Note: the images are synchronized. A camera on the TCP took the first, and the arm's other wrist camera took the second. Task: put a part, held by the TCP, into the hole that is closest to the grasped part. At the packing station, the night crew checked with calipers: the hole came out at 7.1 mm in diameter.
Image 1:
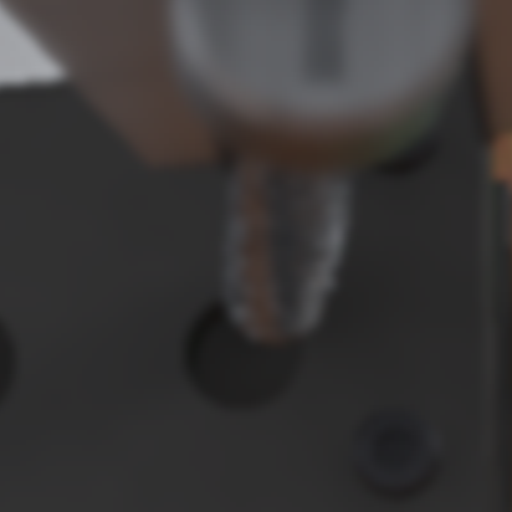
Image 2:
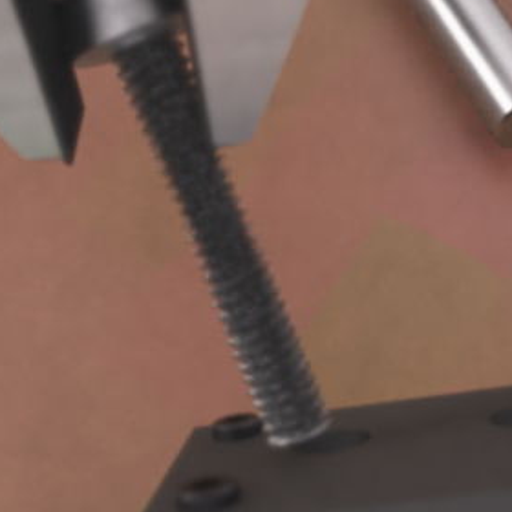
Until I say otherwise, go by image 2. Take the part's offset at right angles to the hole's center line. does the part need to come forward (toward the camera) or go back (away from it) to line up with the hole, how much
back, 2.6 mm

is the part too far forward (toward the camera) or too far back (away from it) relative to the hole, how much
too far forward, 2.6 mm

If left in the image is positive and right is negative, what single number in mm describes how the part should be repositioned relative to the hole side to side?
-2.4 mm

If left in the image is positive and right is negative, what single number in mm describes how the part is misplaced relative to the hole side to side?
+2.4 mm

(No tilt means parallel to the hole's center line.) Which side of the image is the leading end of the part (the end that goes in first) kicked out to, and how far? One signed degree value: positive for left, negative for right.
-12.8°

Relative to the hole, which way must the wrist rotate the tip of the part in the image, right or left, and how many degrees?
Left, 12.8 degrees
